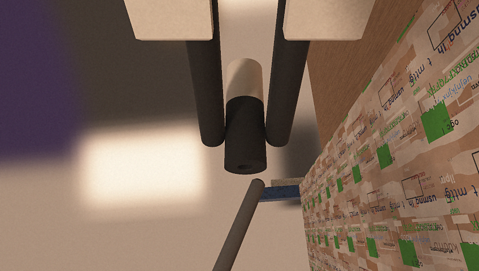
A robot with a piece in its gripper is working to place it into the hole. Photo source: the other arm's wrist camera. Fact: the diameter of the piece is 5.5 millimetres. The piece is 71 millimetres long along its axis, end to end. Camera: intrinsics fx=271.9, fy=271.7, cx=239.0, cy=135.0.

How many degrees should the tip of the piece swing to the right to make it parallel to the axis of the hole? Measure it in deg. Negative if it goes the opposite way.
-23
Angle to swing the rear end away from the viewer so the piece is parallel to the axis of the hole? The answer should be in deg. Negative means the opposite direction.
+7
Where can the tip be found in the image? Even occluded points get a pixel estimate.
(259, 180)
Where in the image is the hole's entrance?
(245, 167)
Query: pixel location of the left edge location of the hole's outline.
(238, 167)
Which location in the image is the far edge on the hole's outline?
(245, 170)
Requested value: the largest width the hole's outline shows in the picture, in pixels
15 px
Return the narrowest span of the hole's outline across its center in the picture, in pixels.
5 px
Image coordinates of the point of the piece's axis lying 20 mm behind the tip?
(238, 230)
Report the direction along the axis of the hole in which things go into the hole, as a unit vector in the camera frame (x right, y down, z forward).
[0.00, -0.89, 0.46]
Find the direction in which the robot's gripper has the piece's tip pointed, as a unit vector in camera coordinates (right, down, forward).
[0.40, -0.77, 0.50]
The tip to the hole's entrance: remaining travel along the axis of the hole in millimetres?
5.6 mm
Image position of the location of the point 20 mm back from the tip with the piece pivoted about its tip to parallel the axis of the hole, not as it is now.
(261, 236)
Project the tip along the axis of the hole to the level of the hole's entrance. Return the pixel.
(258, 167)
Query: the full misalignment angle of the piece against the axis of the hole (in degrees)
24°
